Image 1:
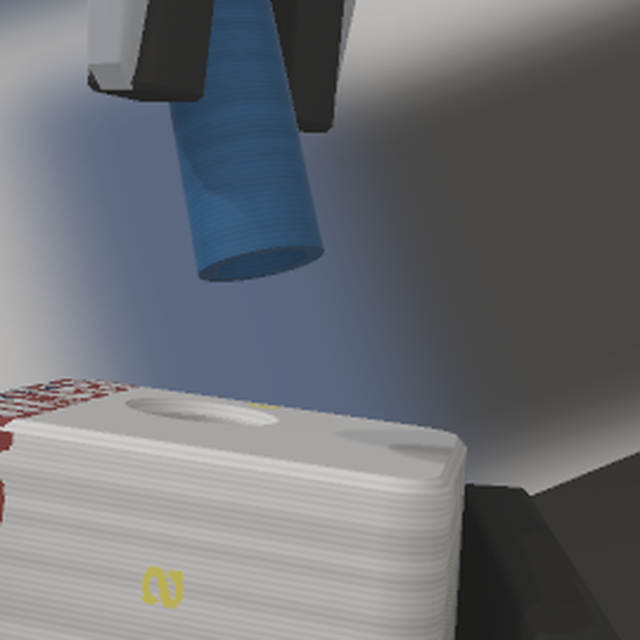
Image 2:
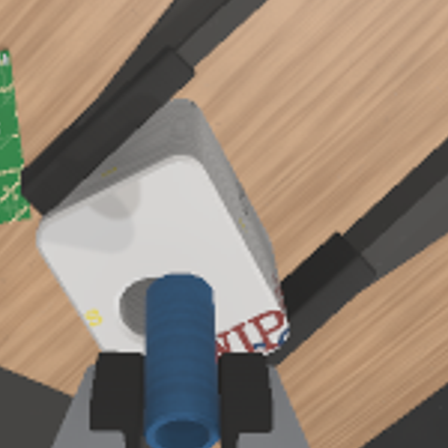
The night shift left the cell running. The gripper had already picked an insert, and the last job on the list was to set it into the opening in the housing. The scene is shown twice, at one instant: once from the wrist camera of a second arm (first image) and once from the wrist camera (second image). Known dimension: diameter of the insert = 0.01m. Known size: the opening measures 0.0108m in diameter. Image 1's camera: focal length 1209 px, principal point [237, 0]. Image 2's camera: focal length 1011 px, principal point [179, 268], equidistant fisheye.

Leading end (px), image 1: [261, 264]
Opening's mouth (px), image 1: [201, 411]
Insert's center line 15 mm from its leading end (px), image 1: [226, 84]
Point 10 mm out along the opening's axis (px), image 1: [215, 287]
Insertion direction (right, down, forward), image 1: [-0.11, 0.97, -0.20]
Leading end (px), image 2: [179, 296]
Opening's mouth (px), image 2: [152, 311]
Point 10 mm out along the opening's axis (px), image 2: [150, 340]
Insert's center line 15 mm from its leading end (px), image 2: [181, 377]
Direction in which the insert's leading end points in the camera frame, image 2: [-0.01, -0.71, 0.70]
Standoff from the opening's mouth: 12 mm
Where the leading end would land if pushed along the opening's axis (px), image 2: [180, 262]
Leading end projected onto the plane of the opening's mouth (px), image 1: [244, 432]

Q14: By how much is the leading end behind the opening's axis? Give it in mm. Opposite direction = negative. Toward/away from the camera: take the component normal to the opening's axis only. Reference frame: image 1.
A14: -9

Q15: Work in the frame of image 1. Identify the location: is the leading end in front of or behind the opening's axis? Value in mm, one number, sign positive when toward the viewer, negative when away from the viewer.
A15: 9

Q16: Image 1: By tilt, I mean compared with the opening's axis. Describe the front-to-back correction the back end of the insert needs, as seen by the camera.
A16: Leaning toward the camera

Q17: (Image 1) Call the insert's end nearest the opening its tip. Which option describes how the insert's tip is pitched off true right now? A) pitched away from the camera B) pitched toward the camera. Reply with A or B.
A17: B

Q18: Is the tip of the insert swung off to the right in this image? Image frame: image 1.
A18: Yes.
